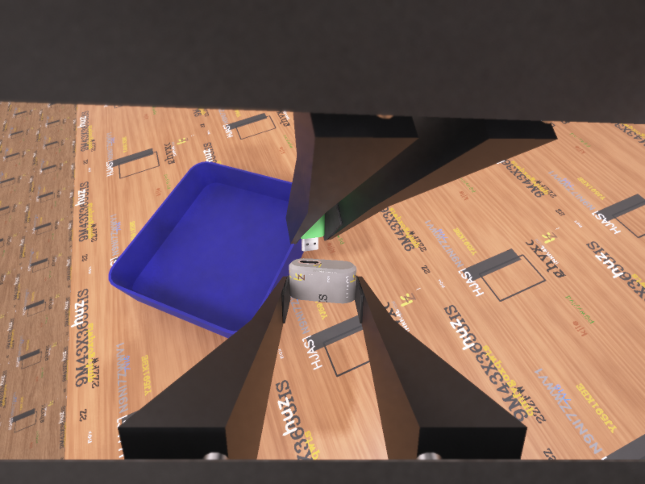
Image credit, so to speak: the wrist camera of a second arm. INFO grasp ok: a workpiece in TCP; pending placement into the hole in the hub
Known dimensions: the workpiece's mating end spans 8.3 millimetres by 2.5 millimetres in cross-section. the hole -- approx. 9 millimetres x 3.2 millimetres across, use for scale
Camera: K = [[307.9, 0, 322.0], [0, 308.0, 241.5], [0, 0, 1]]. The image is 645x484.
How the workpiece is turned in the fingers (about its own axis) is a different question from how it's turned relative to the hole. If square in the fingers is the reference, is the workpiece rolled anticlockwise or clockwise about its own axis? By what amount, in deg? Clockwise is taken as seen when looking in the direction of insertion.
0°

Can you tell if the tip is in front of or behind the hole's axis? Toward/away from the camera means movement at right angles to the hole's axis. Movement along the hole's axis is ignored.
Behind

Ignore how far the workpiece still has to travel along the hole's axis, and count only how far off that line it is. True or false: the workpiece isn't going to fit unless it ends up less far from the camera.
True

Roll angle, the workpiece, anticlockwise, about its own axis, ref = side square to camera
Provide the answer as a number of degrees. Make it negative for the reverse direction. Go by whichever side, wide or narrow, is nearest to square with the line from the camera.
18

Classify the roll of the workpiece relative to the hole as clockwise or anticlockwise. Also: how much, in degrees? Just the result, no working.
Anticlockwise, 32°

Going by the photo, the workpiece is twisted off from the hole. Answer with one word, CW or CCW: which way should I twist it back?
CW

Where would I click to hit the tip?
(310, 249)

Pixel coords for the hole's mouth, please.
(309, 262)

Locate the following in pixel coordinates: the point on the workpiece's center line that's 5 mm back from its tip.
(310, 239)

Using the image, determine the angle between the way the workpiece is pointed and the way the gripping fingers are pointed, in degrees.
56°

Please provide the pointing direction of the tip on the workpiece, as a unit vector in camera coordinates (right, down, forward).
[0.00, 0.95, 0.30]

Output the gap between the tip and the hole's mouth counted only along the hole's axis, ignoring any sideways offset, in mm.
5.3 mm

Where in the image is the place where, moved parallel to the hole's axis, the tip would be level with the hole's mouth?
(310, 260)
